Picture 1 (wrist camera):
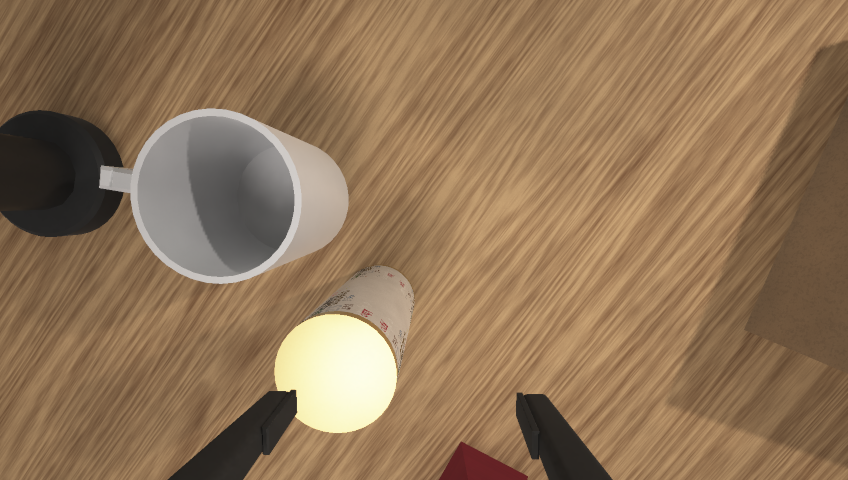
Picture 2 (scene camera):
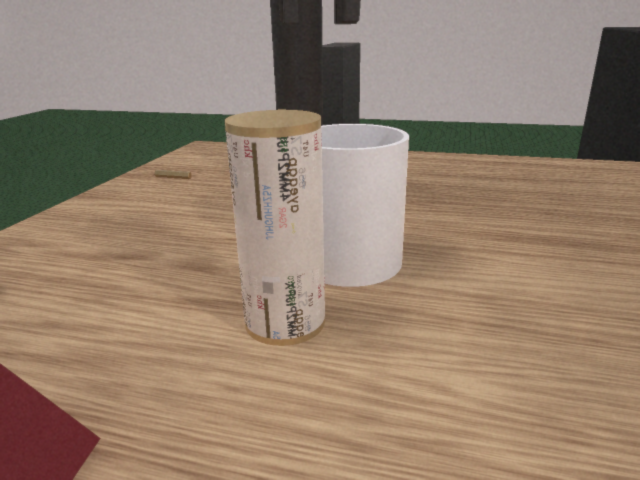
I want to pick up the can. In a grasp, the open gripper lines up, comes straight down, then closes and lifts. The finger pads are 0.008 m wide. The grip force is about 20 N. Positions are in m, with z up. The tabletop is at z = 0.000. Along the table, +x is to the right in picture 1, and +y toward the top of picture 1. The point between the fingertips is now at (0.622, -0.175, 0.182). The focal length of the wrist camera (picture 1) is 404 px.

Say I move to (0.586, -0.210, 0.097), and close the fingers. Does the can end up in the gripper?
No.

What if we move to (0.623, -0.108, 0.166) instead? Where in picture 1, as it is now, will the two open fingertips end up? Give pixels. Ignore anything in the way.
(309, 183) and (513, 182)

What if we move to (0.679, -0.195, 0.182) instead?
(481, 465) and (703, 469)

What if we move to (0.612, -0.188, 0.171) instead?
(282, 420) and (480, 423)

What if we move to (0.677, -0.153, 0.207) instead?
(489, 367) and (779, 370)
